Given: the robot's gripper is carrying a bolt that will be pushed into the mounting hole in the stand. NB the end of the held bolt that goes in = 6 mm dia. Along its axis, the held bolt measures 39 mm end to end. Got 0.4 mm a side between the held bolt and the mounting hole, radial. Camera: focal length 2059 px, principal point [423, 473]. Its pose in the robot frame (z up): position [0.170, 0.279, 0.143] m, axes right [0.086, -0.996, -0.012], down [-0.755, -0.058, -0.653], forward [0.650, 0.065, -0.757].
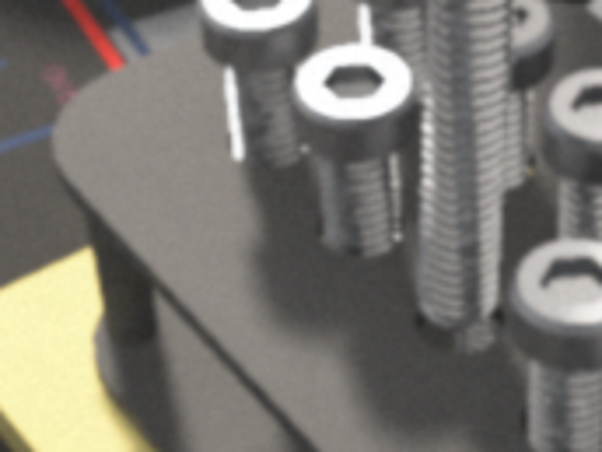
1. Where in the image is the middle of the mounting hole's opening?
[460, 320]

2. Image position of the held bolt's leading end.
[456, 302]

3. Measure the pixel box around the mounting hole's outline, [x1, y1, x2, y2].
[415, 289, 505, 353]

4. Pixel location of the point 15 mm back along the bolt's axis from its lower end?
[464, 149]

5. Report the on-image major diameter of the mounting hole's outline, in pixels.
90

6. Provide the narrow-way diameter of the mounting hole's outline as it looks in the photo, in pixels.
64

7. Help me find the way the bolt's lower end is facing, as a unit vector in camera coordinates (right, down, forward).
[-0.03, 0.66, 0.75]

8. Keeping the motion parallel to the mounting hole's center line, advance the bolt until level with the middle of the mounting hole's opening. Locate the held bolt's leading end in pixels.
[456, 316]

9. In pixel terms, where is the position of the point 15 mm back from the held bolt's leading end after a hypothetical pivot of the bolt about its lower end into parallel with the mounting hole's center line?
[456, 149]

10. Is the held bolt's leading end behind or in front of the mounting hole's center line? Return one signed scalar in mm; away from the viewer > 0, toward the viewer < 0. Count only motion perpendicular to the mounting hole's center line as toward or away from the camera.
0.5

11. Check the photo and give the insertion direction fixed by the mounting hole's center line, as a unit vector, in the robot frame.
[0.00, 0.00, -1.00]

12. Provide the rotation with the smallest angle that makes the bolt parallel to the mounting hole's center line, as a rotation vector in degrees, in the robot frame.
[-2, 0, 0]

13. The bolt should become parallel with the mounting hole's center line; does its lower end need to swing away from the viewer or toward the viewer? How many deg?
0.3° away

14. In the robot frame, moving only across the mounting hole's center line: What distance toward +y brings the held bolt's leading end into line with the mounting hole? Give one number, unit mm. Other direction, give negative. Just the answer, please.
-0.3
